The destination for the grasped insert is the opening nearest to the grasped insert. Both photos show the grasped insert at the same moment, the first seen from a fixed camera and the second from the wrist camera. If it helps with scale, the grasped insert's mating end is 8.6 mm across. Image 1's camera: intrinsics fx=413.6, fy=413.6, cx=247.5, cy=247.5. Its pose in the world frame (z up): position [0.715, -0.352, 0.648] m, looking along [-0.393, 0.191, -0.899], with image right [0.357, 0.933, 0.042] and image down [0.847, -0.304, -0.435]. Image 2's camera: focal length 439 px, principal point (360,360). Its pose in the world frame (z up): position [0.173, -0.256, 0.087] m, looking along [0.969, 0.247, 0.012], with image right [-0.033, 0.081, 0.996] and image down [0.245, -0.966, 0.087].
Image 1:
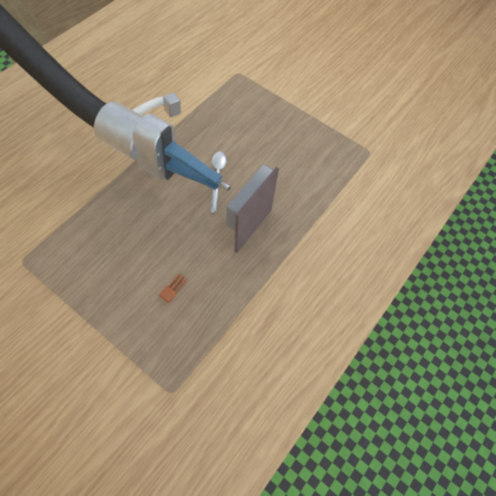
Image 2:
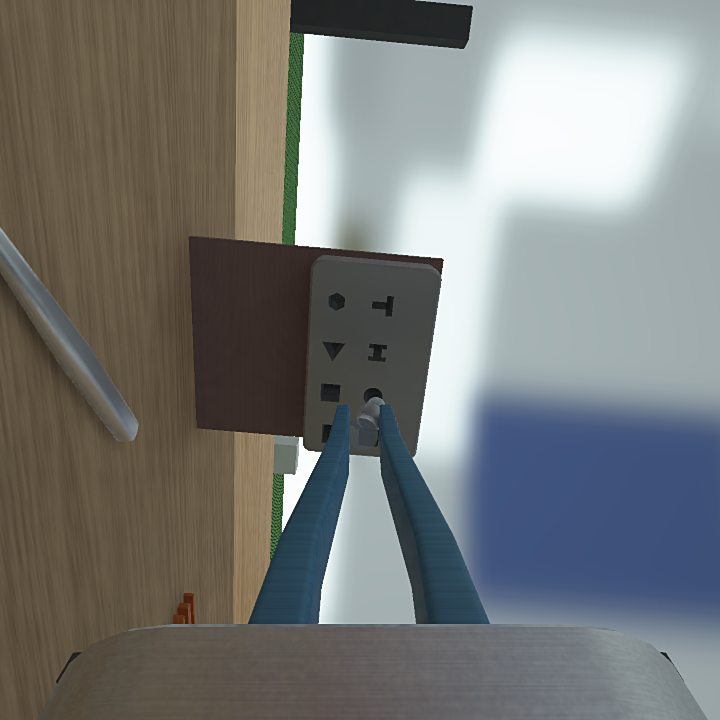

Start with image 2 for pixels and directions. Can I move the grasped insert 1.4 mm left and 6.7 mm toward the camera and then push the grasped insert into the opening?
No. That move goes the wrong way. Swing the grasped insert's rear end 9 deg right and 10 deg away from the camera, pivoting on its tip. Move the grasped insert 1.4 mm left and 6.7 mm away from the camera. Then push it straight in.
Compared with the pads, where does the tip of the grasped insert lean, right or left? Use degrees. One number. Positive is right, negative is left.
10
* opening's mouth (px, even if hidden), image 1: (239,200)
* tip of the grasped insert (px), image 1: (228,188)
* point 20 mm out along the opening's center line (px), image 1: (229,193)
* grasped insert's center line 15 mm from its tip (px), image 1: (222,184)
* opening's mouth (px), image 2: (372,396)
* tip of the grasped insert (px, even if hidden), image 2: (376,406)
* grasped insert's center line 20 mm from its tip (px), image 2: (369,419)
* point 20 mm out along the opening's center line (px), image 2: (373,414)
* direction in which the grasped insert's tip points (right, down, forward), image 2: [0.18, -0.17, 0.97]
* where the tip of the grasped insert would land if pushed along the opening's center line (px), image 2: (375,384)
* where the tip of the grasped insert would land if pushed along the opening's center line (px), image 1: (241,196)
